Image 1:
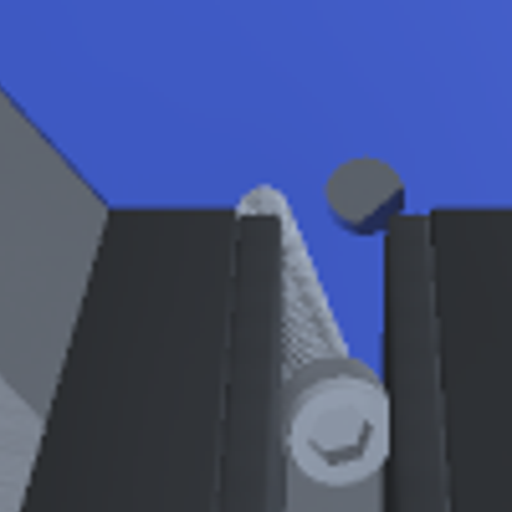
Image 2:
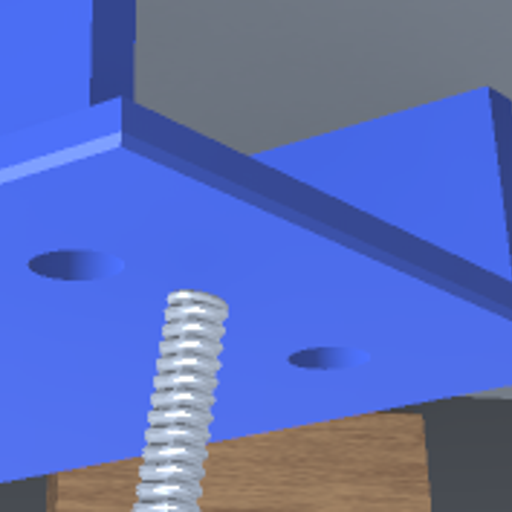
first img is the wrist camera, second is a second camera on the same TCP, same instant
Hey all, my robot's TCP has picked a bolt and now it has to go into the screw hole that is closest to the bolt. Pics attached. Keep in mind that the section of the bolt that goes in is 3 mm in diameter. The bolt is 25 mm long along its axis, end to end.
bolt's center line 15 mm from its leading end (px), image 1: [302, 327]
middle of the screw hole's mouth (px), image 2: [76, 265]
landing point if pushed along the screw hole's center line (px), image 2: [197, 264]
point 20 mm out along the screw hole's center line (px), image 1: [374, 352]
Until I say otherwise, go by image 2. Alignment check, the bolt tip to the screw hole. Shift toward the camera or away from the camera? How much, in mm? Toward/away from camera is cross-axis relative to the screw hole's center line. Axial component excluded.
away, 0.2 mm
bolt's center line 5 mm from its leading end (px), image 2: [181, 412]
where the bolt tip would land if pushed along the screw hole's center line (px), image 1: [263, 201]
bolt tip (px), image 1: [262, 211]
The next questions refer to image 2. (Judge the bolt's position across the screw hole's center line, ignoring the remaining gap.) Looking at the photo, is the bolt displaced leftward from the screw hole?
No
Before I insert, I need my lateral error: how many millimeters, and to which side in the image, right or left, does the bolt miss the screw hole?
5.7 mm, right
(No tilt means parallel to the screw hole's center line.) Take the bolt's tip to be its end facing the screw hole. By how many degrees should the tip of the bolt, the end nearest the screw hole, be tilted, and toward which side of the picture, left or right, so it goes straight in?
10° to the left
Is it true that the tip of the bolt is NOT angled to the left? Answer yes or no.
yes
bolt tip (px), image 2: [198, 299]
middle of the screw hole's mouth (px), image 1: [364, 196]
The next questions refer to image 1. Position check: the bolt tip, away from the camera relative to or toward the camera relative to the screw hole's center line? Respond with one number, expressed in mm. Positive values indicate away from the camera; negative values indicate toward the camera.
0.5
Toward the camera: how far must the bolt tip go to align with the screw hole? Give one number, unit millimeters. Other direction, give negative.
0.5
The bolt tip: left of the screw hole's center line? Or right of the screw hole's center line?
left
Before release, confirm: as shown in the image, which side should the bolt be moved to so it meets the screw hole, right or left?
Right
